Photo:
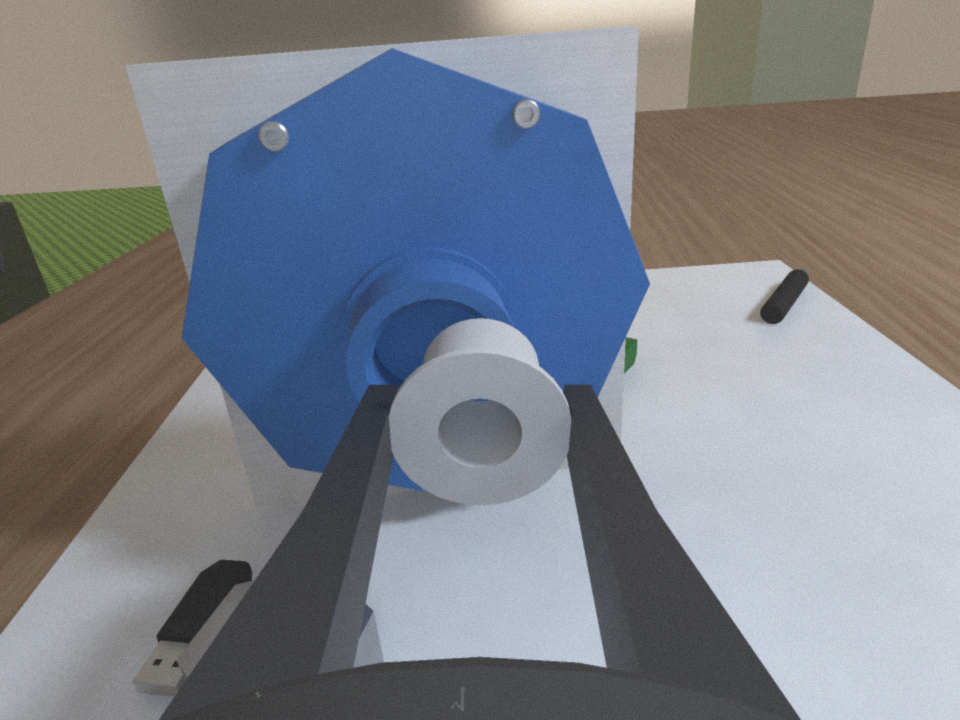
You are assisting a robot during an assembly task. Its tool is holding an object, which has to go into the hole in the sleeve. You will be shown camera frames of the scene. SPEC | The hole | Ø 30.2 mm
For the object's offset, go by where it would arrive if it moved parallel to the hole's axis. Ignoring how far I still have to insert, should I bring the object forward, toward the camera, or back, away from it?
I should bring it forward.
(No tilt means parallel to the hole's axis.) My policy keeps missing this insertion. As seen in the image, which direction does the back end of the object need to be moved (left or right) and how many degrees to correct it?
Right, 8.5 degrees
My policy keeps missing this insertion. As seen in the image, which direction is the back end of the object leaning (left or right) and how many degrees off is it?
Left, 8.5 degrees
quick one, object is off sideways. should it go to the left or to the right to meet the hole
to the left
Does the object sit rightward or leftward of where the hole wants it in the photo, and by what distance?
Rightward, 10.5 mm
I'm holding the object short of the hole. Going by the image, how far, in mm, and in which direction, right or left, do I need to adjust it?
10.5 mm, left
